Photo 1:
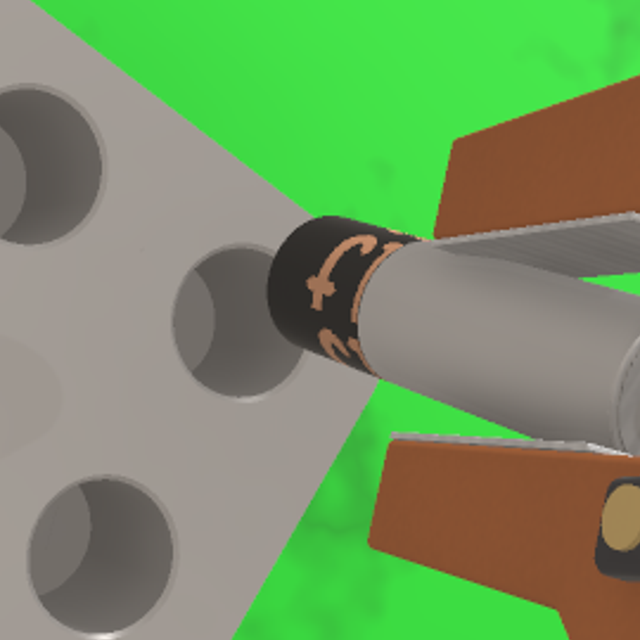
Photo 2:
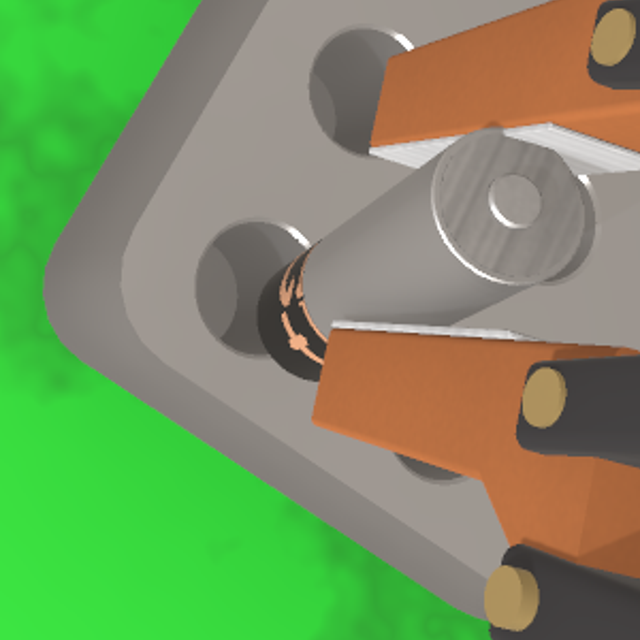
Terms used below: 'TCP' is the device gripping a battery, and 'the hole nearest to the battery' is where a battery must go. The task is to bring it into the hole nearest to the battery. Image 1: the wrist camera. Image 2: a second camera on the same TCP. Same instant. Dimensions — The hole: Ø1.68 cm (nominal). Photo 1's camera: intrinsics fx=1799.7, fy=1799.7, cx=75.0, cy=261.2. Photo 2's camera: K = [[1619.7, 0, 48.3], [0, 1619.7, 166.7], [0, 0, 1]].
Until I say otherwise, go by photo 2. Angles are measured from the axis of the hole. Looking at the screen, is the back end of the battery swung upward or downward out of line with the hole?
upward
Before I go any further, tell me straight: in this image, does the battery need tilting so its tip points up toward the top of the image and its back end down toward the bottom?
Yes
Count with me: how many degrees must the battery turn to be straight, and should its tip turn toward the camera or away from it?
6 degrees, toward the camera.
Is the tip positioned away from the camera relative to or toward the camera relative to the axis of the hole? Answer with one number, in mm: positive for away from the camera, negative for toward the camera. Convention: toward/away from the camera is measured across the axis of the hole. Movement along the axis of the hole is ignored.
-1.2
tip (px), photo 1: (323, 282)
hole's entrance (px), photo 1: (244, 322)
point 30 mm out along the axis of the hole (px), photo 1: (381, 327)
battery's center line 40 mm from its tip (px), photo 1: (592, 371)
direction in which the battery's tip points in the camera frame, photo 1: [-0.45, -0.18, 0.88]
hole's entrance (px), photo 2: (260, 287)
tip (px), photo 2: (314, 321)
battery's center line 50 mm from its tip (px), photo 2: (510, 203)
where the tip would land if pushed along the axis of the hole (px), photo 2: (254, 323)
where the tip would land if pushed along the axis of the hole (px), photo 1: (252, 283)
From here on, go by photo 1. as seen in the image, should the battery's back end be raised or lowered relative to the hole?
it should be raised.
